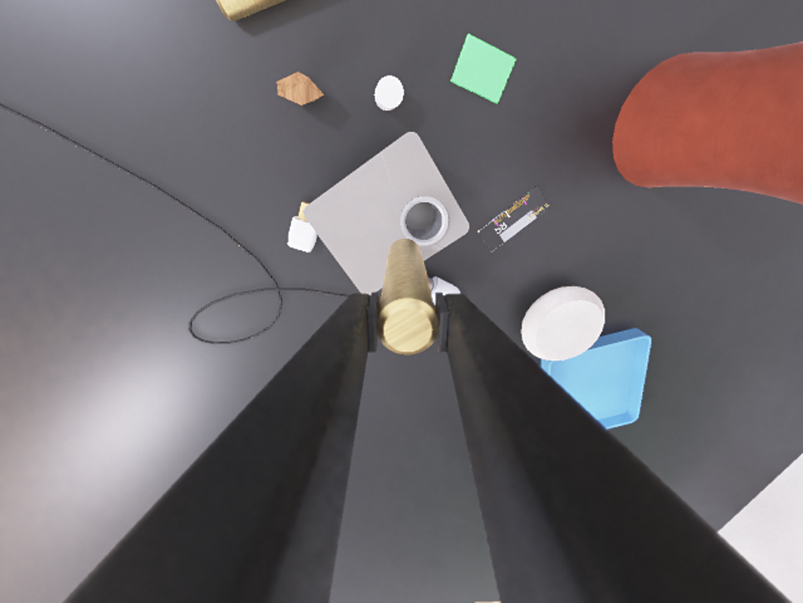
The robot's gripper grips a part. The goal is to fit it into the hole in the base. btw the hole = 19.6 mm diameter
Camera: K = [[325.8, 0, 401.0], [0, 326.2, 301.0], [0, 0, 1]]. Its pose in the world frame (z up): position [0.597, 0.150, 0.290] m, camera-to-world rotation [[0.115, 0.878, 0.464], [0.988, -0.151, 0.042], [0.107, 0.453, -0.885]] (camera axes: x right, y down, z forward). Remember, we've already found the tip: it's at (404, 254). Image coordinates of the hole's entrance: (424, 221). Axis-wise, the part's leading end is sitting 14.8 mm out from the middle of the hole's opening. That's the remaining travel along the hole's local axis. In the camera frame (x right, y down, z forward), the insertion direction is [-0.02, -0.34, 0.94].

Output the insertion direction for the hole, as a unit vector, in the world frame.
[0.14, 0.07, -0.99]
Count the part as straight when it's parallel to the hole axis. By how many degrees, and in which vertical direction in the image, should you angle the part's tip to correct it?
1.8° down
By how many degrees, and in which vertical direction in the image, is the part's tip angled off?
1.8° up
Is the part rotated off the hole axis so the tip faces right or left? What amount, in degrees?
right, 1.3 deg
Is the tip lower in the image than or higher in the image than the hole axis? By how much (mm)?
lower, 14.1 mm
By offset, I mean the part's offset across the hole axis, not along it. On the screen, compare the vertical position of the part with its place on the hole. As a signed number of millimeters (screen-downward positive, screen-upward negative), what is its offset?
+14.1 mm
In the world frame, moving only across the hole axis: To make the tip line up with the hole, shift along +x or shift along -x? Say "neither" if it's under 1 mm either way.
-x
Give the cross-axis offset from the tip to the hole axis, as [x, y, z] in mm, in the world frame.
[-12.6, 12.3, -0.9]
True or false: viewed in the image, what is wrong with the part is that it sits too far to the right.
False
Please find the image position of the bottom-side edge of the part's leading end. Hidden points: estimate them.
(404, 266)
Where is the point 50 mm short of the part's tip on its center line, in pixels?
(406, 286)
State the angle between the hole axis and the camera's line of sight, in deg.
7.8 deg
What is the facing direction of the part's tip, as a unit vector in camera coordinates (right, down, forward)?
[0.00, -0.37, 0.93]
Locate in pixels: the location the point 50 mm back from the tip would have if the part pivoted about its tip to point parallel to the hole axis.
(409, 282)
